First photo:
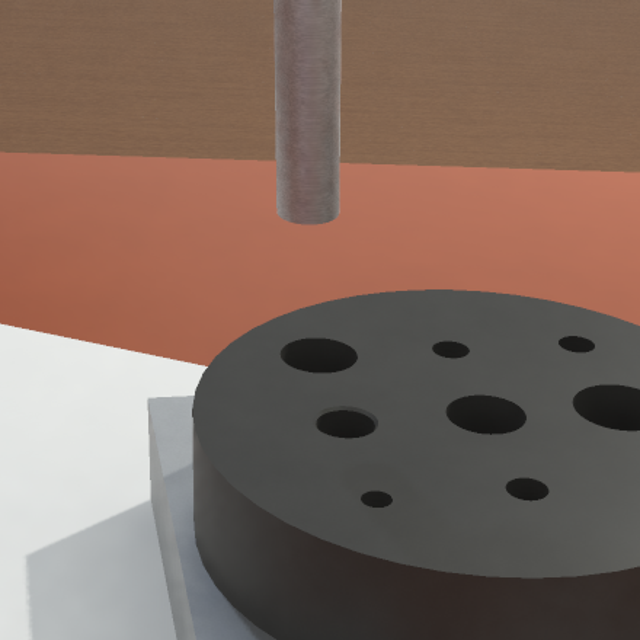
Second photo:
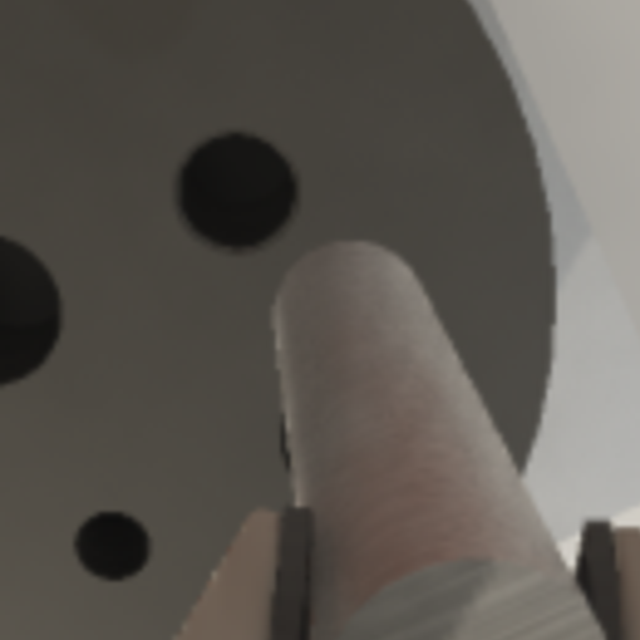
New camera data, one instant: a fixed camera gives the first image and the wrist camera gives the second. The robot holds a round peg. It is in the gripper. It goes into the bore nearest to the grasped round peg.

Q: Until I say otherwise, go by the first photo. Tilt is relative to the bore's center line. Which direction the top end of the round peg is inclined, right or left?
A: It is inclined to the left.

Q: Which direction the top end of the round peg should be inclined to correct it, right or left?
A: It should be inclined to the right.

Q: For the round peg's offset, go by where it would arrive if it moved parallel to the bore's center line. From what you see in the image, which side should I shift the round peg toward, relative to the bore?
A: The right

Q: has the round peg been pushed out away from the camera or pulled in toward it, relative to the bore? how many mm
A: pushed out away from the camera, 4.5 mm

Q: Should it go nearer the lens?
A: Yes

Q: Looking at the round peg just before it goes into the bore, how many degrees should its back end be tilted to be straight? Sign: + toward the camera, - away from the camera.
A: -2°

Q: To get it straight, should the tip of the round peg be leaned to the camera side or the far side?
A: Lean it 2° to the camera side.

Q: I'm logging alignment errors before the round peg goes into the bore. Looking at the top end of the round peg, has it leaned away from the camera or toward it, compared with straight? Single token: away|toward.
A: toward
